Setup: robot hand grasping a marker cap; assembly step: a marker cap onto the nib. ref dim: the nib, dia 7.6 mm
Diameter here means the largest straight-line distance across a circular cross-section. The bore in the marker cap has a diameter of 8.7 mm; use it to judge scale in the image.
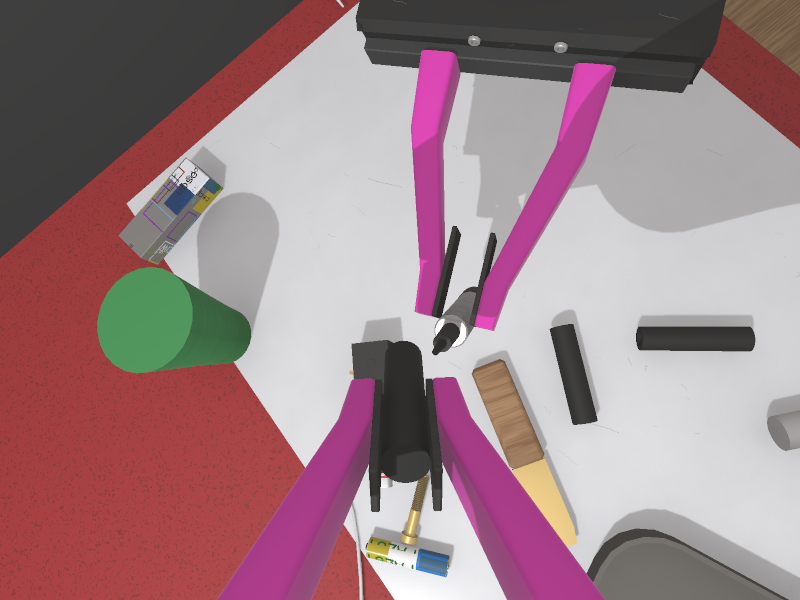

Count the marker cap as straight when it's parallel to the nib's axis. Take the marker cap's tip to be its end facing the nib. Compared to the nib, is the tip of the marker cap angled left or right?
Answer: Left.

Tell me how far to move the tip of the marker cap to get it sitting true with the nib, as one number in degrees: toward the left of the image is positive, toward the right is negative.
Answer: -18°

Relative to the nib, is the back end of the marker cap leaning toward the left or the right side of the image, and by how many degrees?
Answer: Toward the right side, 18 degrees

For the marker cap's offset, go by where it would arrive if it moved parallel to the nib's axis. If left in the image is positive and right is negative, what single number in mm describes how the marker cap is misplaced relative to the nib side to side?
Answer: +9.5 mm

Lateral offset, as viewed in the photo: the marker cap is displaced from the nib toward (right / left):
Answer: Left

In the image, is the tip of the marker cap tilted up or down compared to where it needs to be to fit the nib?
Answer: up

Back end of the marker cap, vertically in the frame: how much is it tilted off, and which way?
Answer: 11°, down

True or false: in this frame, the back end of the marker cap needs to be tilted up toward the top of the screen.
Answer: True
